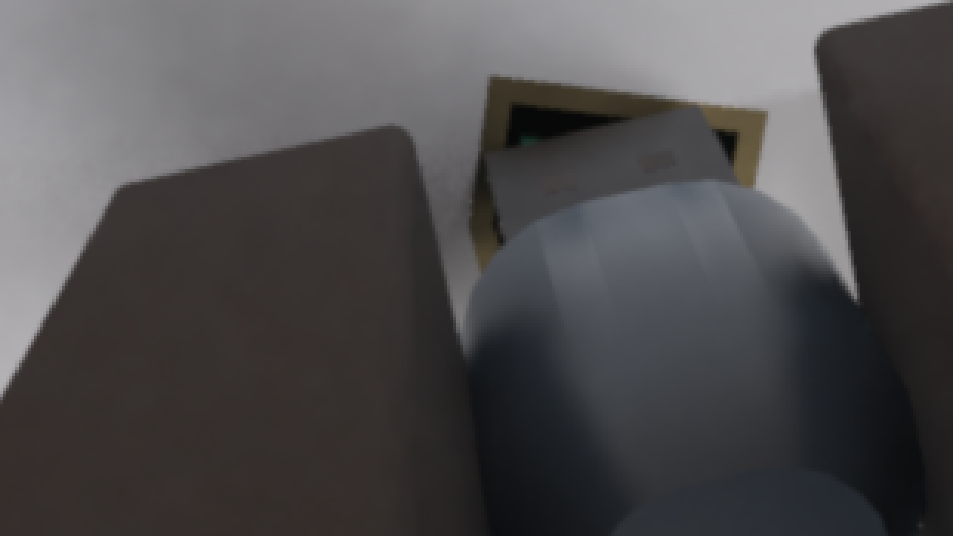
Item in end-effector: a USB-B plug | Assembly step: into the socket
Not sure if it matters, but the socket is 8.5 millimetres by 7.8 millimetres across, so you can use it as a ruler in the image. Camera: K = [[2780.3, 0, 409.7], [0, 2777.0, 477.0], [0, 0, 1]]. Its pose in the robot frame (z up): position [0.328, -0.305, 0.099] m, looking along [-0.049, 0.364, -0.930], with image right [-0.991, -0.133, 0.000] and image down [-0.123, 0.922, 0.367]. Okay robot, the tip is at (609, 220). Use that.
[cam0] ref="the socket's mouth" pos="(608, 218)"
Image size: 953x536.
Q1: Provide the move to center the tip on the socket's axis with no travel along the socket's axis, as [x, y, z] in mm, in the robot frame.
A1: [0.0, 0.0, 0.0]
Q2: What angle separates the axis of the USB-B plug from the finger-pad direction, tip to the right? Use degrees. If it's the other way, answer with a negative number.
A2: -2
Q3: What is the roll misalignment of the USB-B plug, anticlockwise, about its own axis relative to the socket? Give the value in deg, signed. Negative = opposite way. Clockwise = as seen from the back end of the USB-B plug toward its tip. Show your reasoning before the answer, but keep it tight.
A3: Across its tip, its midline runs from (504, 244) to (715, 196)
Matched to the socket, that would run from (502, 208) to (715, 232)
So it's rolled about 20° anticlockwise
Final answer: 20
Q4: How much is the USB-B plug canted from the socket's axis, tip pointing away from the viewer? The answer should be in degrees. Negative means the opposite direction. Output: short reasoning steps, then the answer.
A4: If it were straight, the USB-B plug would be seen about 17° from end-on
It's seen about 19° from end-on
Its back end leans 19 - 17 = 2° away from the viewer, so its tip points toward the viewer
Final answer: -2
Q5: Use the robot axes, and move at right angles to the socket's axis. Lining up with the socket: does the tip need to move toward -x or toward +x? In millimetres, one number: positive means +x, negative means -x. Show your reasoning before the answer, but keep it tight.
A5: Move to the right ≈ 0.0 mm, along [-0.93, -0.37, 0.00]
Move away from the viewer ≈ 0.0 mm, along [-0.37, 0.93, 0.00]
x: 0.0 × -0.93 + 0.0 × -0.37 = 0.0 mm
Final answer: 0.0
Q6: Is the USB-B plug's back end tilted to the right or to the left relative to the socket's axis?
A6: right
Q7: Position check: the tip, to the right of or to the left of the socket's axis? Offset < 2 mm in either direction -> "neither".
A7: neither
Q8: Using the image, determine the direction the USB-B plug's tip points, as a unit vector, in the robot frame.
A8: [0.05, -0.02, -1.00]
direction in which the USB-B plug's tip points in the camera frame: [-0.04, -0.39, 0.92]
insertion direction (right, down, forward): [0.00, -0.37, 0.93]
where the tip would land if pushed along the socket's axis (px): (609, 217)
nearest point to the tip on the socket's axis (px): (609, 221)
